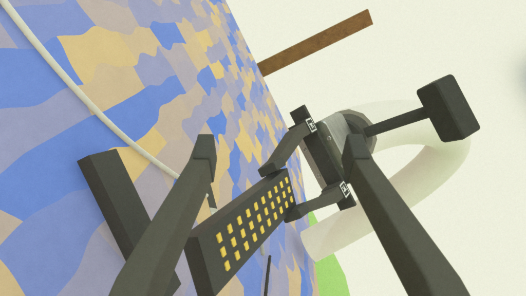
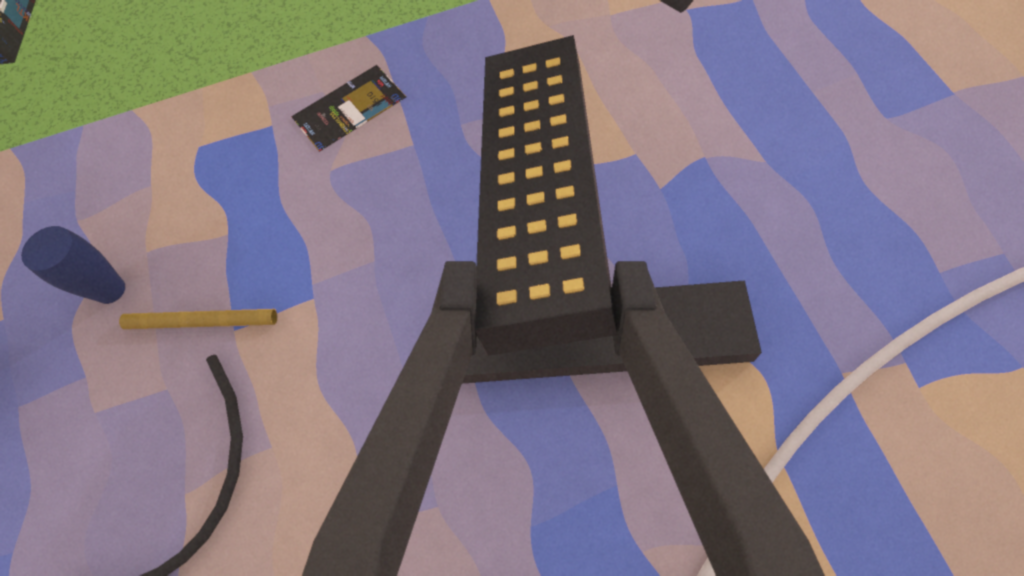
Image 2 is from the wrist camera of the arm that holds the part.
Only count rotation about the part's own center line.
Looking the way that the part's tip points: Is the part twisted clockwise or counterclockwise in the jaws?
Counterclockwise
